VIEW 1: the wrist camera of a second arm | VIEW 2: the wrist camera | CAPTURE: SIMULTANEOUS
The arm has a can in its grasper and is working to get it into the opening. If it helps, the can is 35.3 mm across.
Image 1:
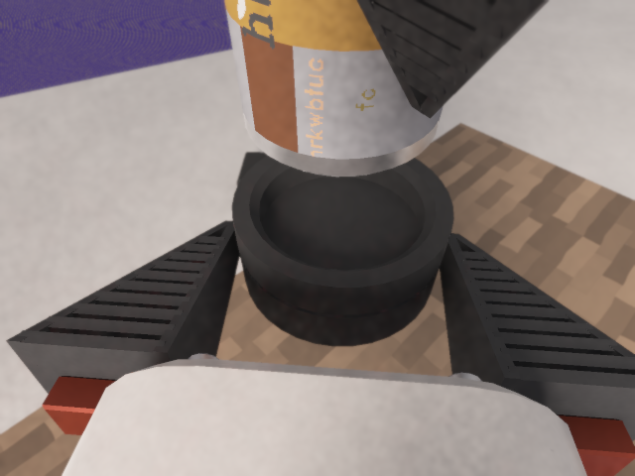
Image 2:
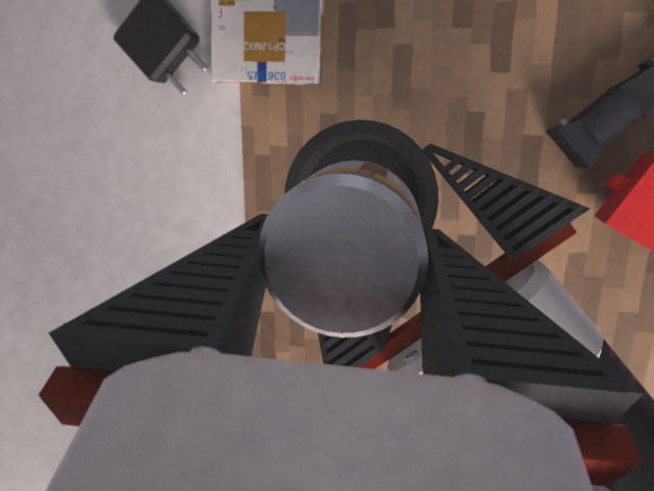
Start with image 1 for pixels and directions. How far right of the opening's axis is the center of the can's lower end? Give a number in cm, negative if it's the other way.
-0.12
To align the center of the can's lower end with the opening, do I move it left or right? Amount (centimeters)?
0.12 cm right
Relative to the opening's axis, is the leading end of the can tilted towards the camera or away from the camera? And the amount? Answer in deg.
3.1° away
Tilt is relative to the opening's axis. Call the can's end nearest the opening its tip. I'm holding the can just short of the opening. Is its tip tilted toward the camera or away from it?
Away from the camera.
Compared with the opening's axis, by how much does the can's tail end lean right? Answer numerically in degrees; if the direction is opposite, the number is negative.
-0.2
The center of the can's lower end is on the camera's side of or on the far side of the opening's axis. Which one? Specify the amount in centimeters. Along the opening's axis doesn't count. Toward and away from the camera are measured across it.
0.36 cm to the camera's side
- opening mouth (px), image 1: (342, 199)
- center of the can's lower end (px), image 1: (340, 121)
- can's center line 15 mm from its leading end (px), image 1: (343, 41)
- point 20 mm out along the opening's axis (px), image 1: (346, 123)
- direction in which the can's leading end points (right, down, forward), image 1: [0.01, 0.65, 0.76]
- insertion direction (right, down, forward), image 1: [0.00, 0.69, 0.73]
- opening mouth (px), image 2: (358, 200)
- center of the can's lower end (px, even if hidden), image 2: (355, 223)
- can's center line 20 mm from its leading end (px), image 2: (347, 242)
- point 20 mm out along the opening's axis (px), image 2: (351, 209)
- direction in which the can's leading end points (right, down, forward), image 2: [0.15, -0.27, 0.95]
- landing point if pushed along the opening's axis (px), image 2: (363, 211)
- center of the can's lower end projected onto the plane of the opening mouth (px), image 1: (336, 209)
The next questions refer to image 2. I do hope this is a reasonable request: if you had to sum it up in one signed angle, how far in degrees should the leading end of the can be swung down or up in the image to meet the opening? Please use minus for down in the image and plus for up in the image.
-2.5°
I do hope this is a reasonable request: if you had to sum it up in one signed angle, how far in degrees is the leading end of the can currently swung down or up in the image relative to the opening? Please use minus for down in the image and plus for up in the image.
+2.5°
